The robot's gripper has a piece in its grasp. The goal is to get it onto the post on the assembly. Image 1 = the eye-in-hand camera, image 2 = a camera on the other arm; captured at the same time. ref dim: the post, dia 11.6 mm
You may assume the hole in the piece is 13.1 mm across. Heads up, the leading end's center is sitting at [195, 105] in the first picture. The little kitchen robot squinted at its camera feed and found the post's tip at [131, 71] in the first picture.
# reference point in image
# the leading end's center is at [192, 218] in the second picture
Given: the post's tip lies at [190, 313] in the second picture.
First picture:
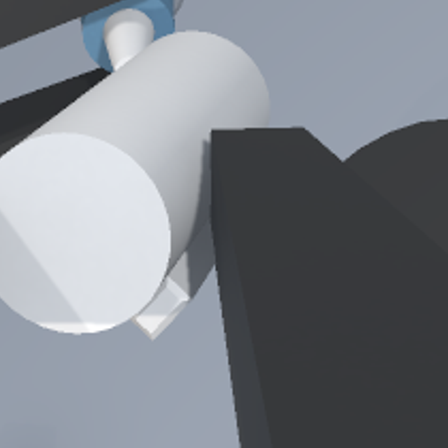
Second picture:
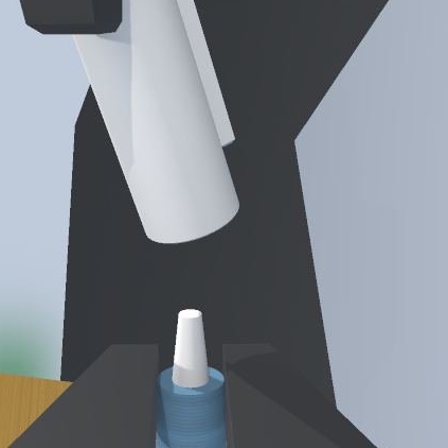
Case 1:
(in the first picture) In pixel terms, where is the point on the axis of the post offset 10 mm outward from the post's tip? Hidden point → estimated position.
[133, 110]
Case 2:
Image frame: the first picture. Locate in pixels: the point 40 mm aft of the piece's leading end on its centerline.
[88, 215]
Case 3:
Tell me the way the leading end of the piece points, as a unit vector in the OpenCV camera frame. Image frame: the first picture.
[0.23, -0.12, 0.97]
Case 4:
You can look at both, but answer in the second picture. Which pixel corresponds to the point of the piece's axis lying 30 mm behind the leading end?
[129, 32]
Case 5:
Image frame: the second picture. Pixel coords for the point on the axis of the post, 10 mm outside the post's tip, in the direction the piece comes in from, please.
[189, 250]
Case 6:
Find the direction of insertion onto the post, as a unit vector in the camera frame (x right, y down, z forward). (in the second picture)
[0.01, 0.96, 0.29]
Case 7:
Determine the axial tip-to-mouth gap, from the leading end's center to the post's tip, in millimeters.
13.1 mm
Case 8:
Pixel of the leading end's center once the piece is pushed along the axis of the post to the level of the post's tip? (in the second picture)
[193, 298]
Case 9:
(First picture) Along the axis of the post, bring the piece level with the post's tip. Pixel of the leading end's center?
[187, 54]
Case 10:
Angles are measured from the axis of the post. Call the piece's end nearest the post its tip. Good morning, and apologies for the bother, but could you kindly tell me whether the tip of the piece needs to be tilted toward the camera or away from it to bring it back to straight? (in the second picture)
Toward
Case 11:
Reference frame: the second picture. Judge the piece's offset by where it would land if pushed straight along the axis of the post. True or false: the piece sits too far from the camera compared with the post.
True
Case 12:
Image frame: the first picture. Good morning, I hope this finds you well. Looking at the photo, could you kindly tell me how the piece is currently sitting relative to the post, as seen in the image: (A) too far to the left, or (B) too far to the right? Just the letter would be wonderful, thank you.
B
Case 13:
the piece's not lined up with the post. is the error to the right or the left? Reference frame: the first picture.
to the right
